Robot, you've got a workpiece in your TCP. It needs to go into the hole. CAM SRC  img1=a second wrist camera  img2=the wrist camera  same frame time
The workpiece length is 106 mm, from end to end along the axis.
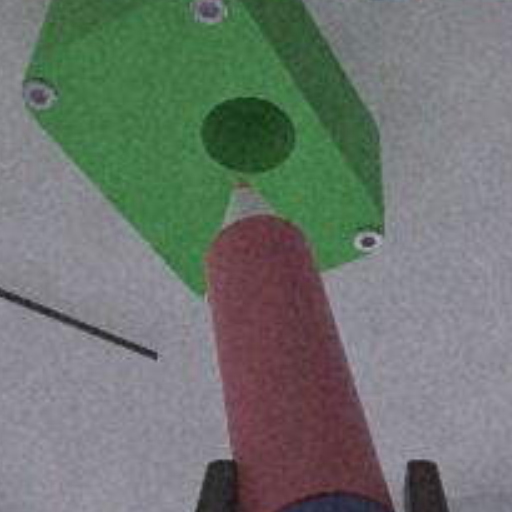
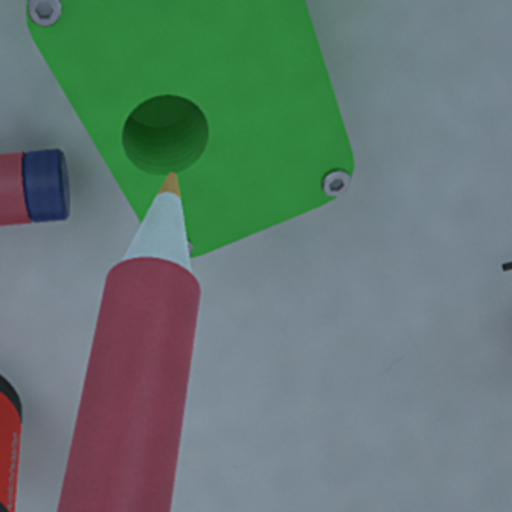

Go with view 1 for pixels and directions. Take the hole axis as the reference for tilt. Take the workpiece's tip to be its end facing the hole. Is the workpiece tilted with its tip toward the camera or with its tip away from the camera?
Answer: It's tilted 13° with its tip away from the camera.
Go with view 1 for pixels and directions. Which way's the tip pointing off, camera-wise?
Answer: Away from the camera.
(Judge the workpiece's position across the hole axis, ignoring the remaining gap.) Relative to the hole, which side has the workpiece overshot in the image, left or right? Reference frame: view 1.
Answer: Left
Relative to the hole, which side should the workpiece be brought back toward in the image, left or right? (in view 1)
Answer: Right
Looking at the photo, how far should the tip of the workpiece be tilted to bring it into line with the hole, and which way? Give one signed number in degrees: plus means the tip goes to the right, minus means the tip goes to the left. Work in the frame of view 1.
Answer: 8°
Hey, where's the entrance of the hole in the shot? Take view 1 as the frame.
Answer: (248, 136)
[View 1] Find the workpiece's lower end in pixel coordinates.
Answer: (240, 181)
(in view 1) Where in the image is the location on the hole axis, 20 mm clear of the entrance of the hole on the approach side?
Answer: (243, 200)
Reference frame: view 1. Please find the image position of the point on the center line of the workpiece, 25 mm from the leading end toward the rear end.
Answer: (255, 247)
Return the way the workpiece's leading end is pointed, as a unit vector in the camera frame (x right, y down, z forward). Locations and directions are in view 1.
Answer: [-0.17, -0.57, 0.80]
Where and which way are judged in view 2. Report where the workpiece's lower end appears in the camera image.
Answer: (172, 175)
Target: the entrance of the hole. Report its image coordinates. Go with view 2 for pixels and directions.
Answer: (165, 136)
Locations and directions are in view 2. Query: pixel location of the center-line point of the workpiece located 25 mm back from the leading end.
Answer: (156, 267)
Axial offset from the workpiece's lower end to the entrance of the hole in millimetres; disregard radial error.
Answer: 14.9 mm
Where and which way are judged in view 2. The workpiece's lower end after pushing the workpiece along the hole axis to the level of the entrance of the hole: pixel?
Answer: (168, 138)
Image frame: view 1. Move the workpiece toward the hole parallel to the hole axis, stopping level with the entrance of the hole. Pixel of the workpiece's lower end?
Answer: (245, 135)
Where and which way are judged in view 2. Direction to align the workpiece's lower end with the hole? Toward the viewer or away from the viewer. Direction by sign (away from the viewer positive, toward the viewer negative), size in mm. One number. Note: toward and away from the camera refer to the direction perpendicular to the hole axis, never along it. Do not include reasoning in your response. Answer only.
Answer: -0.5
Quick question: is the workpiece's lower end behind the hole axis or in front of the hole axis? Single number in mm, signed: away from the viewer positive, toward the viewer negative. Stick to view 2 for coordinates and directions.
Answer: 0.5
